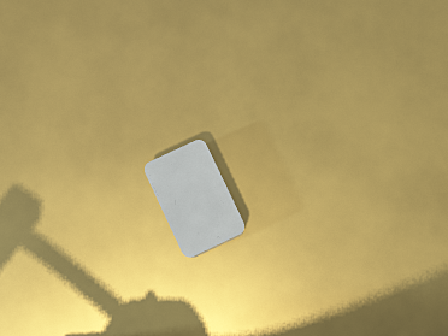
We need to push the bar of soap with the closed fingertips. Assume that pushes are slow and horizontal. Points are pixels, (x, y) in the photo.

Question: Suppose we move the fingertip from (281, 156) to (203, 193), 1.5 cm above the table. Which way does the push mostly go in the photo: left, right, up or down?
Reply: left

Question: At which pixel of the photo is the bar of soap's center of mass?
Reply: (195, 199)

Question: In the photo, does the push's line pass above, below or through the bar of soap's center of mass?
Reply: Through it

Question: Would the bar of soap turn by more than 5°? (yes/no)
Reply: no
